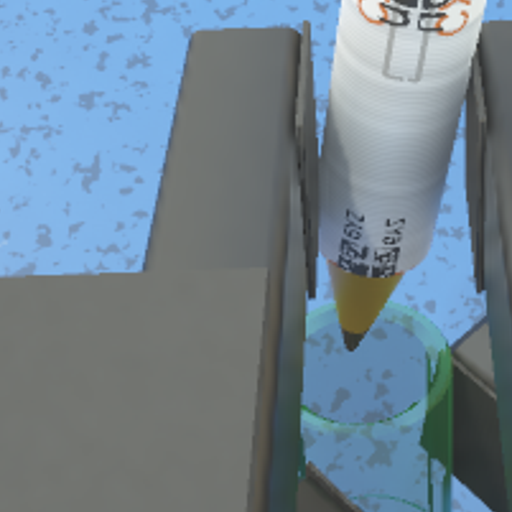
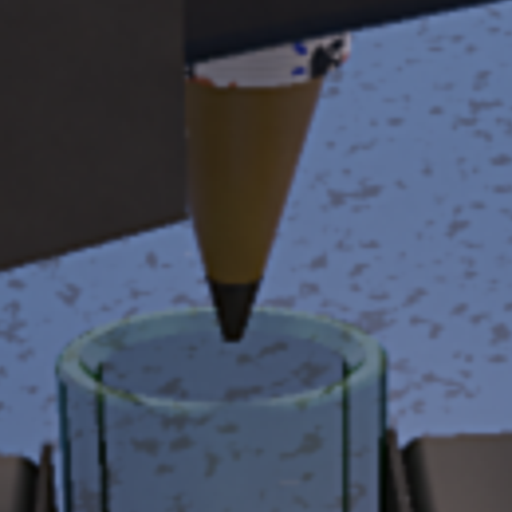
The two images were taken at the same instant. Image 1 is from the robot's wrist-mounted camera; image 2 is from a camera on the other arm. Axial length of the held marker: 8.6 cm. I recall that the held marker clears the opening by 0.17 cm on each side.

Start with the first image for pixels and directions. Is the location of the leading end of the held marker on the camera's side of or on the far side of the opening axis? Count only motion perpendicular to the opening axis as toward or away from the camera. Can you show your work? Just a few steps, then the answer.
The first image: leading end at [350, 346], opening at [360, 361]
The second image: leading end at [232, 338], opening at [222, 353]
Let g be the gap along the axis, d the offset away from the first image's camera, and s the offset to the right in the first image
s ≈ -1.1 mm
In the first image it looks 1.9 mm out along the axis: 0.69 g + 0.73 d = 1.9
In the second image it looks 1.1 mm out along the axis: 0.95 g + 0.24 d - 0.21 s = 1.1
Solving: g = 0.3 mm, d = 2.3 mm
Answer: far side
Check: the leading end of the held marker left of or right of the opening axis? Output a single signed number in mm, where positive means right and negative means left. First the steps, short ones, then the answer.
Leading end at [350, 346], opening at [360, 361]
Gap along the axis ≈ 0.3 mm
Pushed straight in, it lands at [350, 348]
Its miss has a component of 8.7 px left
Scale that way ≈ 7.79 px/mm
Offset = 8.7 / 7.79 = 1.1 mm
Answer: -1.1
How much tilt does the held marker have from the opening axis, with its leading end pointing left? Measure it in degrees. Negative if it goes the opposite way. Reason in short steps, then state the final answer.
Leading end at [350, 346]
50 mm back along its center line: [404, 51]
If it were straight, that would be at [332, 19]
The difference has a component of 69.3 px right
At about 9.29 px/mm, that's 69.3 / 9.29 = 7.5 mm
Its back end leans asin(7.5 / 50) = 9° that way, so its leading end points left
Answer: 9
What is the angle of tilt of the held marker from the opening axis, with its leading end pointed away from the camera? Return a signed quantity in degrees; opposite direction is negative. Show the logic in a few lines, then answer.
If it were straight, the held marker would be seen about 44° from end-on
It's seen about 38° from end-on
Its back end leans 44 - 38 = 6° towards the camera, so its leading end points away from the camera
Answer: 6
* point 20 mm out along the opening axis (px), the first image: [354, 243]
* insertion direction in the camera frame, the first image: [0.01, 0.85, 0.53]
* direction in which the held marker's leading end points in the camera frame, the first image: [-0.15, 0.78, 0.61]
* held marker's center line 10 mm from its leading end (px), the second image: [235, 212]
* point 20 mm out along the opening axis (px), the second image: [216, 72]
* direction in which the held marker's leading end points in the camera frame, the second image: [-0.03, 0.85, 0.53]
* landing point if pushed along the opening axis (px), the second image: [232, 342]
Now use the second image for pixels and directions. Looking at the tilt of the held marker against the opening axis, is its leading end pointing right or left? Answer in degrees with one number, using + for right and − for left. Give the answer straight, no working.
-2
